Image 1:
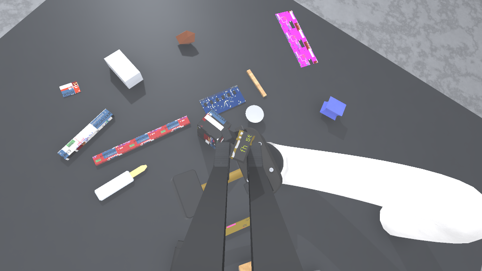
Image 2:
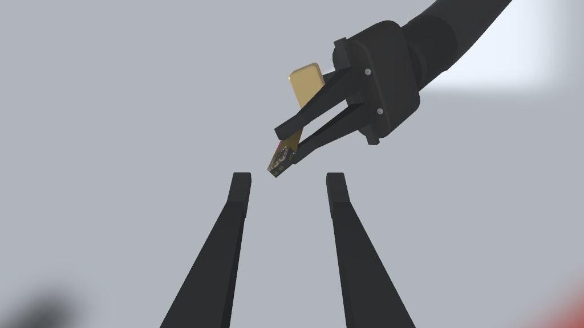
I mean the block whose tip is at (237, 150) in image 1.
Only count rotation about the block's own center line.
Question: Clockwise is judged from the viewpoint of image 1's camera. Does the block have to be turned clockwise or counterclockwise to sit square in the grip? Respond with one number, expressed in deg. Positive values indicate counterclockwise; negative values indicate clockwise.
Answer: 21
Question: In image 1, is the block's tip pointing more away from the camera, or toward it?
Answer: away
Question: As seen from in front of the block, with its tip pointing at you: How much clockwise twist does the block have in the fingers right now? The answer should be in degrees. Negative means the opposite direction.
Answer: -21
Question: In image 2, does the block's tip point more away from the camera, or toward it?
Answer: toward
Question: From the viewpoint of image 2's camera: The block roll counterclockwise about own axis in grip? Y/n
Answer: yes
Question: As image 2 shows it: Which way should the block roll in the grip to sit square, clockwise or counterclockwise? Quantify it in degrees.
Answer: clockwise, 21°
